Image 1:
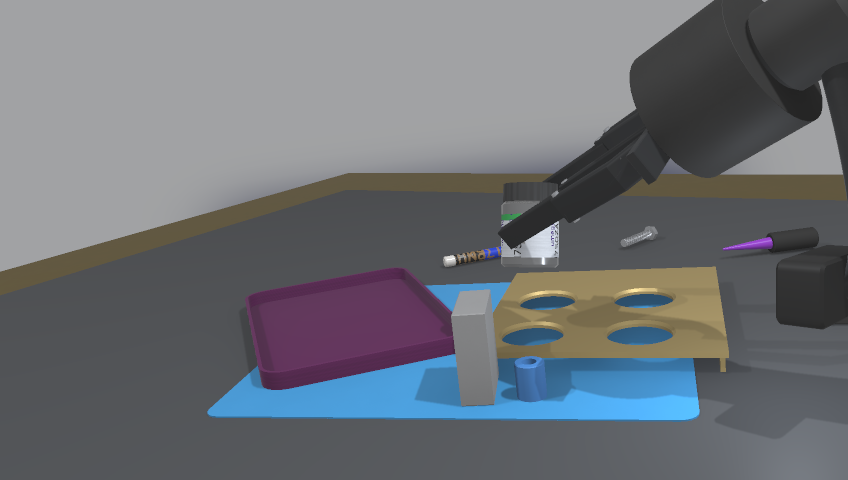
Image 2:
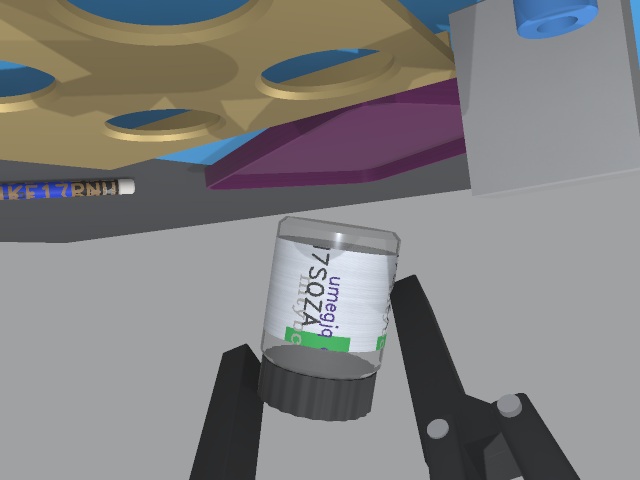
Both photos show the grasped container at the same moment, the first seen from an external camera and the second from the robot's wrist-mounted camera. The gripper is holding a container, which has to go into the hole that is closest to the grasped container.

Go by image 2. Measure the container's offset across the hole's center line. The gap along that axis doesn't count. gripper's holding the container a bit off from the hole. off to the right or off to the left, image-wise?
to the left
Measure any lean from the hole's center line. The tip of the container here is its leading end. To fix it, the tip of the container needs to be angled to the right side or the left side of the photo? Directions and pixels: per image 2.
It needs to be angled to the left side.
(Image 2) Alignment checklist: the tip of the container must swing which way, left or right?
left
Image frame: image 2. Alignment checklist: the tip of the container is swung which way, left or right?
right
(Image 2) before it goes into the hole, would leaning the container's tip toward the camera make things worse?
yes
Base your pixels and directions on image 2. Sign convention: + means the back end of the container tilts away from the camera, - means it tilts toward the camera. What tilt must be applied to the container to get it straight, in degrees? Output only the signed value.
-5
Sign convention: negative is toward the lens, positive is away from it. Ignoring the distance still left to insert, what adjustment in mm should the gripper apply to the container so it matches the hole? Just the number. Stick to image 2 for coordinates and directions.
2
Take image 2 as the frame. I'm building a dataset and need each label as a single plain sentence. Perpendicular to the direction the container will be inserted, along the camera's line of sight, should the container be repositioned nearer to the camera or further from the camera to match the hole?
It should be repositioned further from the camera.
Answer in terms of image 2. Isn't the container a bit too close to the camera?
Yes
